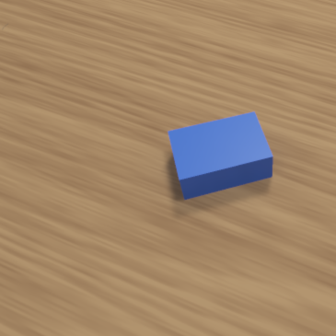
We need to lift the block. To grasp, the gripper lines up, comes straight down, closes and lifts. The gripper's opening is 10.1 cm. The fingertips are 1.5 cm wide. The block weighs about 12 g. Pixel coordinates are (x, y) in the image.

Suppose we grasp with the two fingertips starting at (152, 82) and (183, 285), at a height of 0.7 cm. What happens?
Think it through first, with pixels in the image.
Way in: clear.
The fingers overlap it by 0.7 cm from their tips.
Width at the pads: 2.4 cm
Once gripped, the pads press on it head-on.
Weight: about 12 g
Center of mass: (220, 154), 1.8 cm horizontally from the middle of where it's gripped
The pads can hold that.
Answer: It's held firmly, and lifts cleanly.
